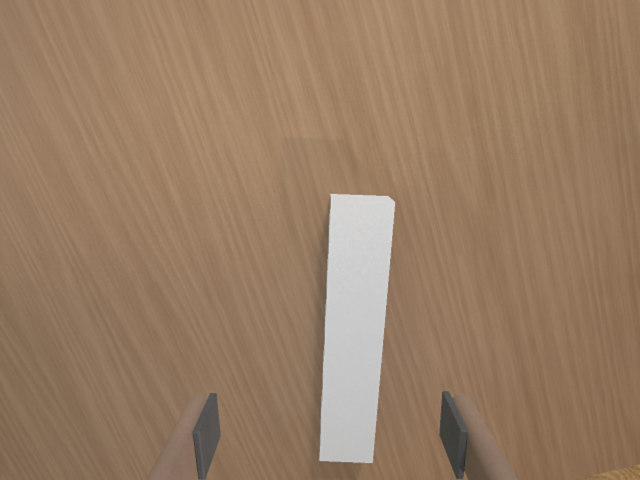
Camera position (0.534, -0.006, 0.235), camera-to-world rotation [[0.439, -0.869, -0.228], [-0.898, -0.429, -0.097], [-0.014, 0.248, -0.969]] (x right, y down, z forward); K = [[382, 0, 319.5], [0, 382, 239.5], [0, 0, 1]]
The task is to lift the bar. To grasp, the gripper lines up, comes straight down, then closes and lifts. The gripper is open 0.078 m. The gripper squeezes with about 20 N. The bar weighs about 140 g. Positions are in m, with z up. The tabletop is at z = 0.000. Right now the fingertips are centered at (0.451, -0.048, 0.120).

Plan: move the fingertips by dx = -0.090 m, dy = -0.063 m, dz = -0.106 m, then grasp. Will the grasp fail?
No.

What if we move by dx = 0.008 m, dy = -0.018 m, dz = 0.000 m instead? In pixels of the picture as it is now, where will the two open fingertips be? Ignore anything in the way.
(273, 415) and (495, 414)

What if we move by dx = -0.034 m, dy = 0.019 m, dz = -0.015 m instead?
(152, 435) and (344, 434)

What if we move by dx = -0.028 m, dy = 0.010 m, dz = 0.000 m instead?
(164, 461) and (376, 460)
